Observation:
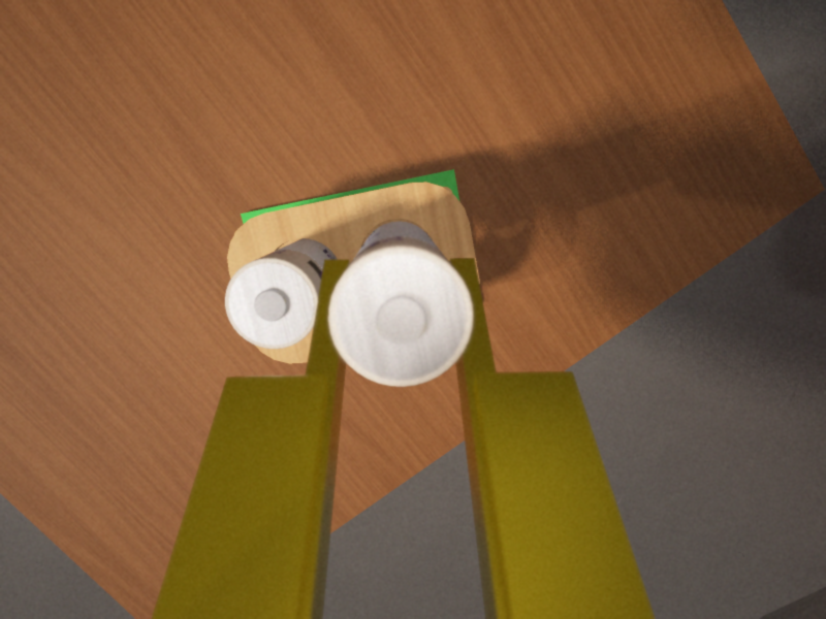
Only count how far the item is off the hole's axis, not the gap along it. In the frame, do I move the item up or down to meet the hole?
down
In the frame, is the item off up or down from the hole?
up
